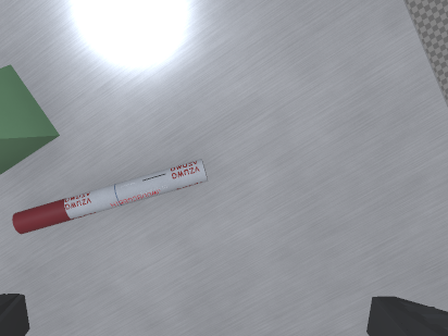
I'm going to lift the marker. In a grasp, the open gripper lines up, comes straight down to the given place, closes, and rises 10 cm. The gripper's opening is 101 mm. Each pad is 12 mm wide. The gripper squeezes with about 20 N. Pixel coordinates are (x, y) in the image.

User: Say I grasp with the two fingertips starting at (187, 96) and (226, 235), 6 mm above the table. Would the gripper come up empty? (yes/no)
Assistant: no
